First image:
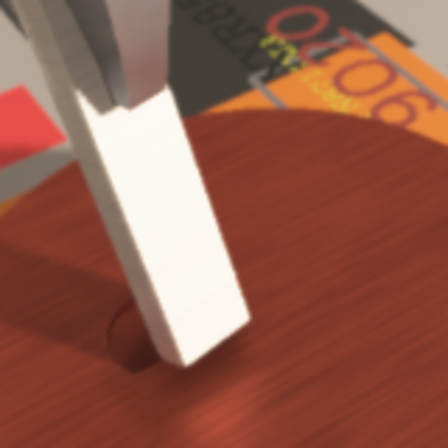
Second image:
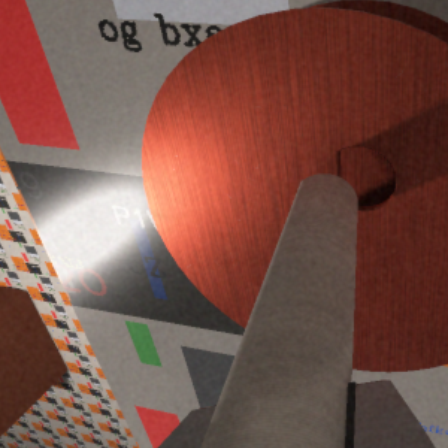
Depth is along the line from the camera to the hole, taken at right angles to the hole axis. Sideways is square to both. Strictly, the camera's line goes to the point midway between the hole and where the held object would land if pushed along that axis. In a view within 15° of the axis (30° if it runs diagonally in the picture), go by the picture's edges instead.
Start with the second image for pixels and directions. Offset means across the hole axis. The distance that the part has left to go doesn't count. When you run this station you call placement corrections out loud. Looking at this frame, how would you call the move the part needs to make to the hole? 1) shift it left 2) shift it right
2
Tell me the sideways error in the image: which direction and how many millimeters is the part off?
Left, 5.6 mm
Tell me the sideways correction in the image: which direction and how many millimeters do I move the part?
Right, 5.6 mm
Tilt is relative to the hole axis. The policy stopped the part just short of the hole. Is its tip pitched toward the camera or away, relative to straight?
Its tip is pitched away from the camera.
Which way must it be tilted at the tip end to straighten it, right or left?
right
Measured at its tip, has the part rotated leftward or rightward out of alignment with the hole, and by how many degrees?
Leftward, 10°
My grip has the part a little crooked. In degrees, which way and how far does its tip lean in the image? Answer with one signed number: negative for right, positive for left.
10°
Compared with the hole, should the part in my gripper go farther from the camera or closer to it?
It should go closer to the camera.
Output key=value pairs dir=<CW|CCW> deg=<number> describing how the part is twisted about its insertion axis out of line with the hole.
dir=CCW deg=7
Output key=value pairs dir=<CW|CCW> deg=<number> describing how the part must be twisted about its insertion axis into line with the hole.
dir=CW deg=7
